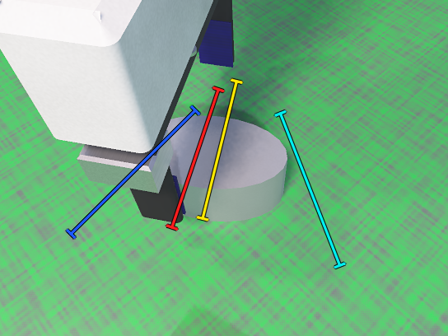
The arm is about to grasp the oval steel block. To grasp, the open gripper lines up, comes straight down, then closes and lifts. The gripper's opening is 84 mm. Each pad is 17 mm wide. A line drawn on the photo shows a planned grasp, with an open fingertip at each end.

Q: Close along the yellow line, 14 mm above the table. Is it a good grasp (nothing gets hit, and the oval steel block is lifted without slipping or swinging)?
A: Yes
